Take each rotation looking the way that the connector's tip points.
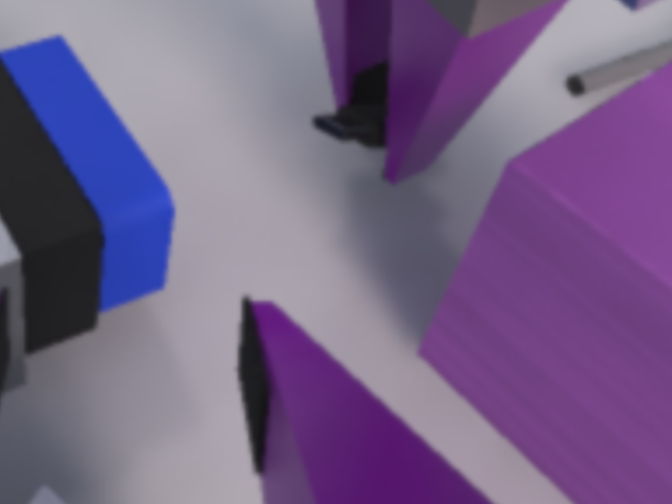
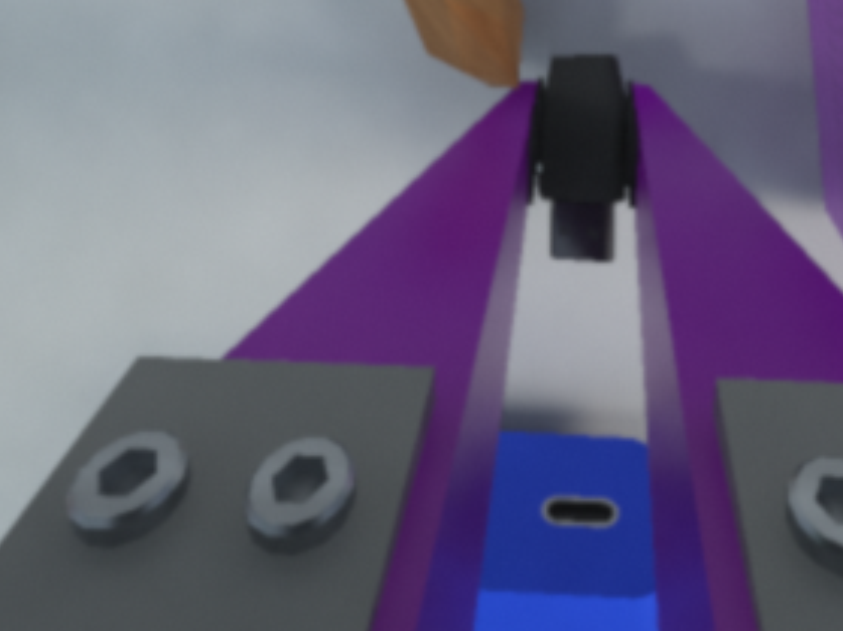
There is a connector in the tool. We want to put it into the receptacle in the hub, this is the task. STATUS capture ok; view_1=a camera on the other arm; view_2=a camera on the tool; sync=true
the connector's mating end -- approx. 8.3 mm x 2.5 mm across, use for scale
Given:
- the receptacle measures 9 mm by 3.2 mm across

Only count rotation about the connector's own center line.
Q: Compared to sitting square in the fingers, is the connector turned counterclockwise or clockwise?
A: clockwise
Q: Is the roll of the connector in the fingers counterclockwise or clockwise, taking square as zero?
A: clockwise
